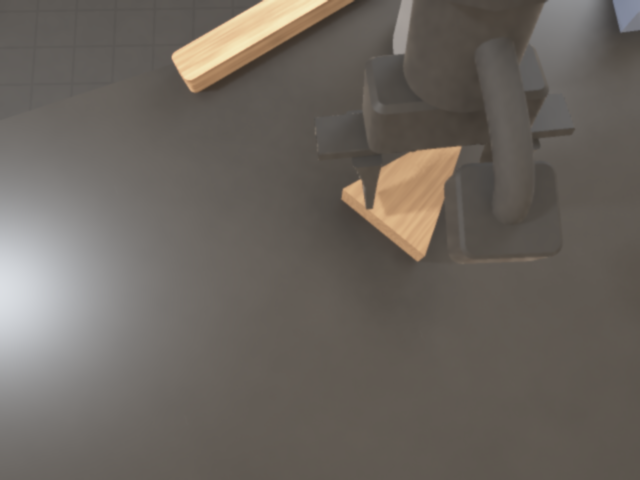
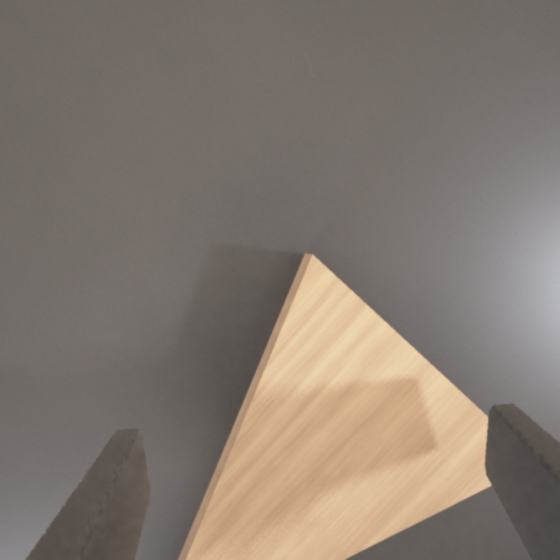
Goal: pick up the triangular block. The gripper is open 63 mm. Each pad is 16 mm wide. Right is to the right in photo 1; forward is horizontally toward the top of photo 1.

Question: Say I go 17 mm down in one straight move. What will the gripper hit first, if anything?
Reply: The triangular block
